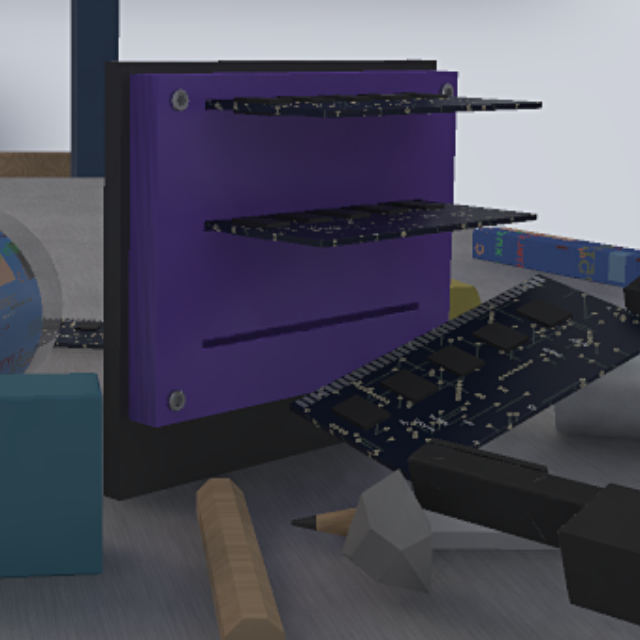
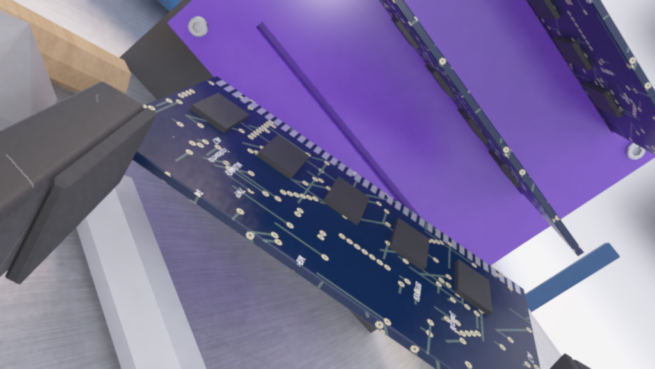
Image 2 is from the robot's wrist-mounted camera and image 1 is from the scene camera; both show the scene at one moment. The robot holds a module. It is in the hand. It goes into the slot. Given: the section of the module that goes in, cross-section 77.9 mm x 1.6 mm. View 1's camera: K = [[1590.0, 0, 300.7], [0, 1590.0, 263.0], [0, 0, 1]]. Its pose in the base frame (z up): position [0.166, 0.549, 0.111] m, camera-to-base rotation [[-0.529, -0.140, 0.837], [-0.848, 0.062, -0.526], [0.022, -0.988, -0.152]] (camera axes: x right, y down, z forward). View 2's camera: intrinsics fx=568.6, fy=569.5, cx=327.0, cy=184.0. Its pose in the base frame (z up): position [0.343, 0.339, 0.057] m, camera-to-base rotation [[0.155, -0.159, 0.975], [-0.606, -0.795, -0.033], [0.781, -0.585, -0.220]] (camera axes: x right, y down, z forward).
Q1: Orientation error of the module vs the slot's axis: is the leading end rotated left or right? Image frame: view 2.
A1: Right
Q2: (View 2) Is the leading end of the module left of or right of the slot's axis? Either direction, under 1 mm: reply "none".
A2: Right
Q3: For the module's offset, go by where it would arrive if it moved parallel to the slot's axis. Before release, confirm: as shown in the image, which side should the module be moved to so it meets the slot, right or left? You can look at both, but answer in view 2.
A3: Left
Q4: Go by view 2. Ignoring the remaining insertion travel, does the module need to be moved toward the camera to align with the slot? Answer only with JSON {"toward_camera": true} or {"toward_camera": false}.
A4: {"toward_camera": false}
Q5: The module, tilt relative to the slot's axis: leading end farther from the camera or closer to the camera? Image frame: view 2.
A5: Farther
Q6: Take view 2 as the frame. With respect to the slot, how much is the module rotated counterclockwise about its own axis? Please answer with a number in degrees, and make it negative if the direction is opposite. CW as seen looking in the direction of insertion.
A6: 18.7
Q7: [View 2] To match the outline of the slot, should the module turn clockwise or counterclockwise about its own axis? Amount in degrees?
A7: Clockwise, 18.7°
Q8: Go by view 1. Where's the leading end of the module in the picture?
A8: (420, 338)
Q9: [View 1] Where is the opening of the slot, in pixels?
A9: (318, 324)
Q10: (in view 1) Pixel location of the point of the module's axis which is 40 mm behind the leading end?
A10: (542, 397)
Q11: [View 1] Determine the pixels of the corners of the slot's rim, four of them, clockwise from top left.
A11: (207, 339), (415, 302), (415, 310), (207, 348)
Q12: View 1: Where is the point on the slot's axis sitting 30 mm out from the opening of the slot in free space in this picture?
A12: (411, 342)
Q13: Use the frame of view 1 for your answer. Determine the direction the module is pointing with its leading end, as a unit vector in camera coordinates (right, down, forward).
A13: [-0.60, -0.29, 0.74]
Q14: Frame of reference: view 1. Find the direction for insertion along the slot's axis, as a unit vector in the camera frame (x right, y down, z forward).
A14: [-0.72, -0.12, 0.68]
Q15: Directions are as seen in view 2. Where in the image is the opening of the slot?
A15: (356, 144)
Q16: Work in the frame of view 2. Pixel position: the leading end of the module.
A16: (369, 185)
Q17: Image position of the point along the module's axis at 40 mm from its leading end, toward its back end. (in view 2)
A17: (328, 277)
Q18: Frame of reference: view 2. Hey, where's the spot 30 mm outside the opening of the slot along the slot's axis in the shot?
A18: (363, 185)
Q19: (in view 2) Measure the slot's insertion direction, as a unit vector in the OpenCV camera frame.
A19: [0.00, -0.35, 0.94]
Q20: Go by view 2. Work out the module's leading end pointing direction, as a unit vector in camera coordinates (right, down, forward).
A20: [0.21, -0.33, 0.92]
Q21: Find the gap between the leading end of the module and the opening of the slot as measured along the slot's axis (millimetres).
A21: 32.6 mm
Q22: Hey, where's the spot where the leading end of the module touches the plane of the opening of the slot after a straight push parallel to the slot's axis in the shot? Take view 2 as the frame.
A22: (360, 141)
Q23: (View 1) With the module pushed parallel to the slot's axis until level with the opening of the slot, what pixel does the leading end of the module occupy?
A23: (318, 318)
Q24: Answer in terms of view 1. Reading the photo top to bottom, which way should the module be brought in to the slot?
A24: Toward the bottom
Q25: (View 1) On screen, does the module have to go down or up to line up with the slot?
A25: Down
